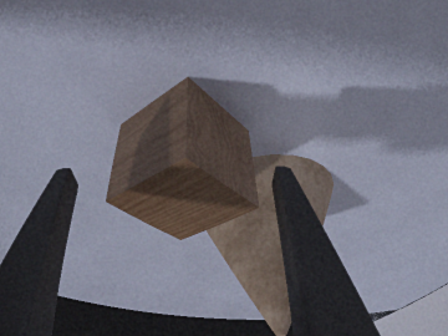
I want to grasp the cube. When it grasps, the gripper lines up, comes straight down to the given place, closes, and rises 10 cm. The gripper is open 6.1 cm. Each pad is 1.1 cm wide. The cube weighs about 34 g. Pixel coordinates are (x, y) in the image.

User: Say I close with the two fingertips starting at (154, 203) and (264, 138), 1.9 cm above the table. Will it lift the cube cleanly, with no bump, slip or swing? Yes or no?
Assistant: Yes
